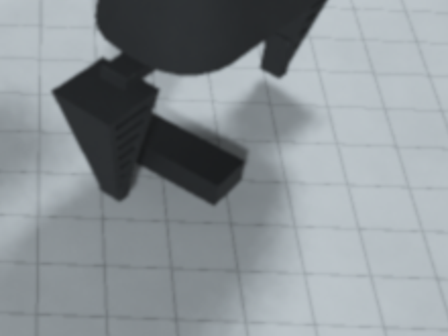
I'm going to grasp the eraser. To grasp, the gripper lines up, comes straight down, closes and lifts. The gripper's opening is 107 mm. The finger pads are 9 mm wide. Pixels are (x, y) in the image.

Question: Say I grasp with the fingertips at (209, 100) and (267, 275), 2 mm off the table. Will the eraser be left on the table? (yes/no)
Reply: yes
